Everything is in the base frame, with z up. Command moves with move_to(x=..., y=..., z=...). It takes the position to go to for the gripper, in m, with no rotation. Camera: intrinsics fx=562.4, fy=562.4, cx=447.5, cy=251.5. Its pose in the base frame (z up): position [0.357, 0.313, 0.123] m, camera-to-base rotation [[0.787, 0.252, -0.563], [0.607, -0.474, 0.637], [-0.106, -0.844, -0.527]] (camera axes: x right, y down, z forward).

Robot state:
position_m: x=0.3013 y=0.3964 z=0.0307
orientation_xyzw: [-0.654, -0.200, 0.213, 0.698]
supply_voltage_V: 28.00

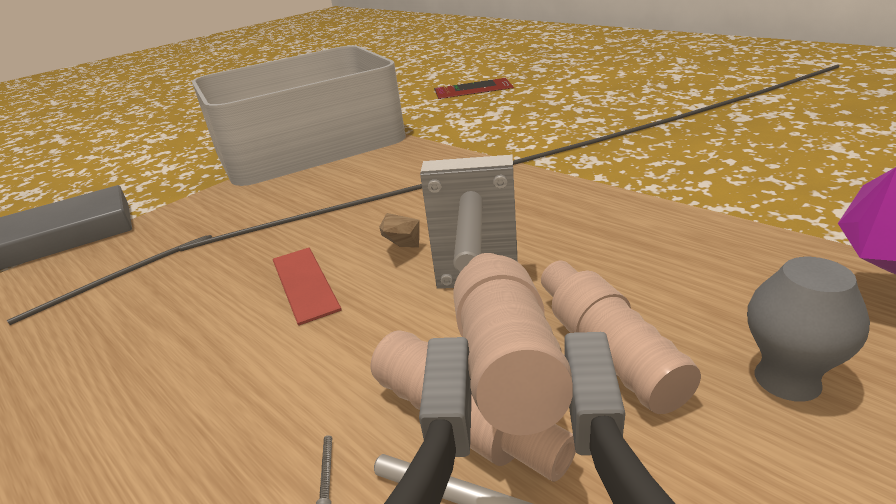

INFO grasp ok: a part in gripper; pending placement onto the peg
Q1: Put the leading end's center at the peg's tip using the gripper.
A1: move_to(x=0.2907, y=0.3993, z=0.0295)

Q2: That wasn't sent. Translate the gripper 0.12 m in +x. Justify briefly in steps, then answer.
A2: Now at x=0.3013 y=0.3964 z=0.0307
Move by x=0.1200 y=0.0000 z=0.0000
x: 0.3013 + 0.1200 = 0.4213
y: 0.3964 + 0.0000 = 0.3964
z: 0.0307 + 0.0000 = 0.0307
=> move_to(x=0.4213, y=0.3964, z=0.0307)
